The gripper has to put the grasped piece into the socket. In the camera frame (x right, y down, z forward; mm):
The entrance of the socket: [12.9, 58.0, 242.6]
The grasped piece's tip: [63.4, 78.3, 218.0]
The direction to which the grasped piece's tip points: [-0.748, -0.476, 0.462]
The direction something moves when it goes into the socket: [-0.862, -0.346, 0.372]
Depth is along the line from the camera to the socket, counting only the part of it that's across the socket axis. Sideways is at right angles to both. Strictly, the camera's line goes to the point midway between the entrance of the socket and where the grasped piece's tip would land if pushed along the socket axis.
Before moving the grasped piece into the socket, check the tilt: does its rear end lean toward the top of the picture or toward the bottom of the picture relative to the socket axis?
down
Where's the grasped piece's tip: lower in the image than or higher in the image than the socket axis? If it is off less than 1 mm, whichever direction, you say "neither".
neither
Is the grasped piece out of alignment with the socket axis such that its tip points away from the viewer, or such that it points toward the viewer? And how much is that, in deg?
away, 4°
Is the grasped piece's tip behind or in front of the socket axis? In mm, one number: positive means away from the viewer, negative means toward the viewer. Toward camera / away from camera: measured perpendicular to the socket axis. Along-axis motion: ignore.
-2.6
